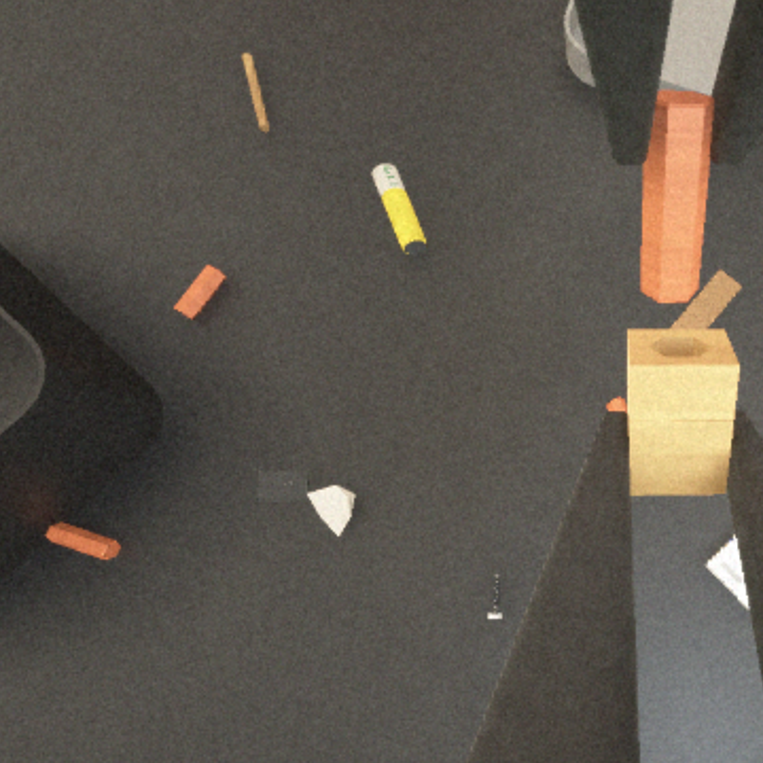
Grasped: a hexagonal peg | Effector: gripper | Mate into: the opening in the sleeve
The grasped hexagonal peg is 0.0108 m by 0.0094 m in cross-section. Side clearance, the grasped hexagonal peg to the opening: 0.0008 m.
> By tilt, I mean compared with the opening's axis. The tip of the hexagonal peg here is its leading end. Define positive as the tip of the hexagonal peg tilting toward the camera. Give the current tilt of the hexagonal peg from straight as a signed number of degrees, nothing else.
-9
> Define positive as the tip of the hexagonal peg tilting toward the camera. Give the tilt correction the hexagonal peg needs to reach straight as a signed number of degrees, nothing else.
9
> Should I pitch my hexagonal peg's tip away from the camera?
No.
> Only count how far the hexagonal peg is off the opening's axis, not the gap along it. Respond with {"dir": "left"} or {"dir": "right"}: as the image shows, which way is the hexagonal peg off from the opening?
{"dir": "left"}
